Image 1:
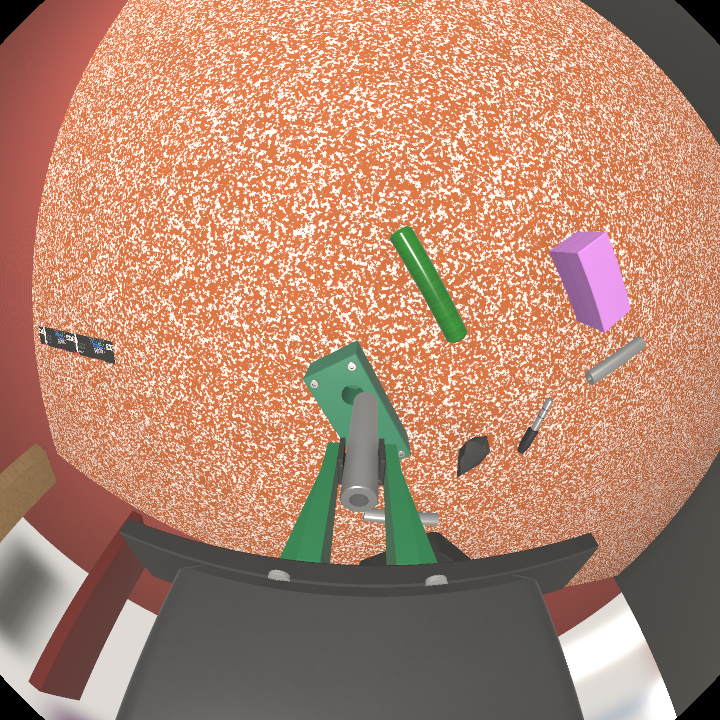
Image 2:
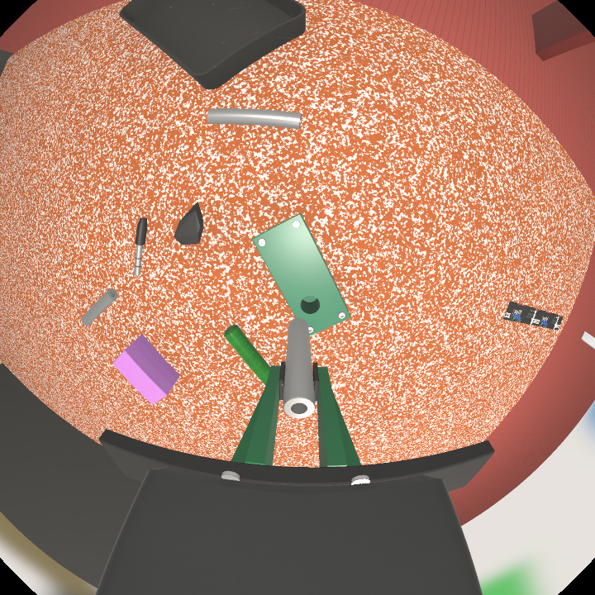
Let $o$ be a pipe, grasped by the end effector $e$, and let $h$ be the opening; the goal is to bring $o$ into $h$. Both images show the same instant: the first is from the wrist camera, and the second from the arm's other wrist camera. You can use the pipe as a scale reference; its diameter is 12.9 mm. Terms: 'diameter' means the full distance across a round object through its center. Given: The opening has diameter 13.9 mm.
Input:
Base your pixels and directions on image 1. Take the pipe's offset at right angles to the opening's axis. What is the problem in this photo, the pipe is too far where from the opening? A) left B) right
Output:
B
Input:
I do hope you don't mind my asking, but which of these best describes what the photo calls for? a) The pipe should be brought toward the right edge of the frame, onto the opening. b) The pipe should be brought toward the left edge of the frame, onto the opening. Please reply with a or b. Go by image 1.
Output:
b
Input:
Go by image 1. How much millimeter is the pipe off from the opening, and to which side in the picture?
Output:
8 mm to the right
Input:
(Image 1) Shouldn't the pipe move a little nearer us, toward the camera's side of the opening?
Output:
No
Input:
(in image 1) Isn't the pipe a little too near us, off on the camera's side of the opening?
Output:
Yes
